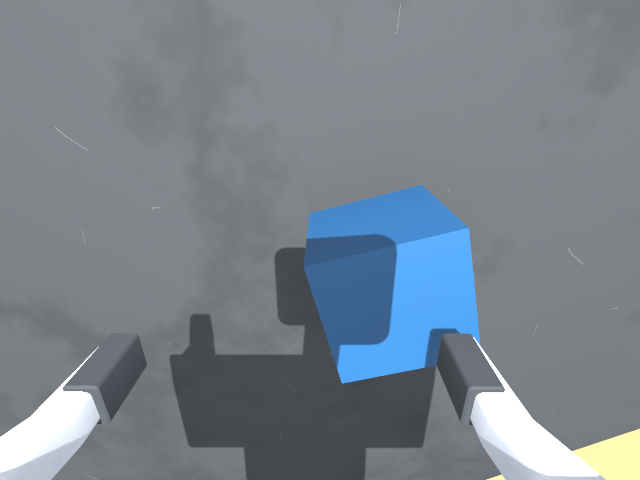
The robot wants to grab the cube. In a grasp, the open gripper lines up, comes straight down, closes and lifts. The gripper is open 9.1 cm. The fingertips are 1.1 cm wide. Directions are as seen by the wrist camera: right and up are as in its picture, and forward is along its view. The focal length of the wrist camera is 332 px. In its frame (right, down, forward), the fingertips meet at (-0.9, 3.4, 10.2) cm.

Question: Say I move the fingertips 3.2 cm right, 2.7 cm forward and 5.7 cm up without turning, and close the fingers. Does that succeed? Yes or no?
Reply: No

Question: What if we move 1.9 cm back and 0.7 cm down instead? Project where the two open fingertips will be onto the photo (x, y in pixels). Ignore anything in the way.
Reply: (102, 404) and (466, 405)

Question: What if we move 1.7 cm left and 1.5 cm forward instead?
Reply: (116, 336) and (374, 336)

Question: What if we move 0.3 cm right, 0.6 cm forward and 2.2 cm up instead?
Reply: (164, 275) and (441, 274)
